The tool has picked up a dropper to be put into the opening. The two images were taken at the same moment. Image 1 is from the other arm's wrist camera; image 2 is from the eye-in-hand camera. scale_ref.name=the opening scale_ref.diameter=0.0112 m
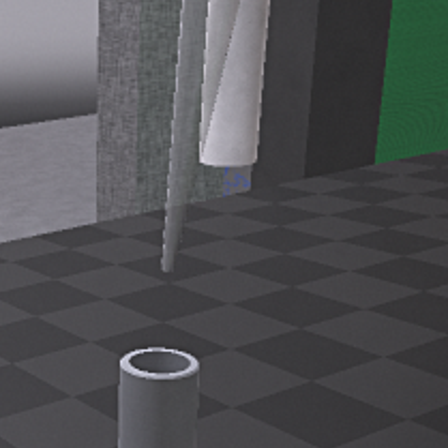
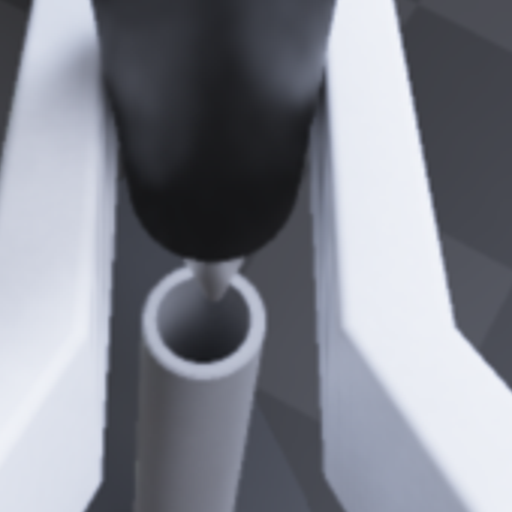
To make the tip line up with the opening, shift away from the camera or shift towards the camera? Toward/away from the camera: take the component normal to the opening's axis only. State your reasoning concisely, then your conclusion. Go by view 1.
View 1: tip at (167, 271), opening at (159, 362)
View 2: tip at (213, 291), opening at (203, 319)
Let g be the gap along the axis, d the offset away from view 1's camera, and s the offset to the right in view 1
s ≈ 0.8 mm
In view 1 it looks 16.8 mm out along the axis: 0.92 g + 0.38 d = 16.8
In view 2 it looks 3.0 mm out along the axis: 0.41 g - 0.85 d - 0.34 s = 3.0
Solving: g = 16.6 mm, d = 4.1 mm
Answer: towards
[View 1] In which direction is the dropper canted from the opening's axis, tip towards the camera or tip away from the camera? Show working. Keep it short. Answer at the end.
If it were straight, the dropper would be seen about 73° from end-on
It's seen about 87° from end-on
Its top leans 87 - 73 = 14° away from the camera, so its tip points towards the camera
Answer: towards
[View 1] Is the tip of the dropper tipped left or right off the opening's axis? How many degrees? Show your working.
Tip at (167, 271)
30 mm back along its center line: (193, 106)
If it were straight, that would be at (173, 106)
The difference has a component of 20.9 px right
At about 5.87 px/mm, that's 20.9 / 5.87 = 3.6 mm
Its top leans asin(3.6 / 30) = 7° that way, so its tip points left
Answer: left, 7°
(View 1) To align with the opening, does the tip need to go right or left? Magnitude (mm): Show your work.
Tip at (167, 271), opening at (159, 362)
Gap along the axis ≈ 16.5 mm
Pushed straight in, it lands at (164, 354)
Its miss has a component of 4.3 px right
Scale that way ≈ 5.47 px/mm
Offset = 4.3 / 5.47 = 0.8 mm
Answer: left, 0.8 mm
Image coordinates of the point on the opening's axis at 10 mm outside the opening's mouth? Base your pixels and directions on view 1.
(161, 311)
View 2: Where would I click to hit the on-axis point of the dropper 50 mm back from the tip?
(214, 190)
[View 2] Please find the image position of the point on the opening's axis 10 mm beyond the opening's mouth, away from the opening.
(207, 282)
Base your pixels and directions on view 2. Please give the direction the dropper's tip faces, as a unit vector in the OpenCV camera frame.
[-0.11, 0.34, 0.94]
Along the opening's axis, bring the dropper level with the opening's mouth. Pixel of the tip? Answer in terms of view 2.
(207, 352)
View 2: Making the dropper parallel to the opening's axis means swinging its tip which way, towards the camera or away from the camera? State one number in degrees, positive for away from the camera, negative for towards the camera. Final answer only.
-16
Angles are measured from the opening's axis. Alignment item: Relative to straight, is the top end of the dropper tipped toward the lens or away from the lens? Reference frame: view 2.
The top end is tipped 16° toward the lens.
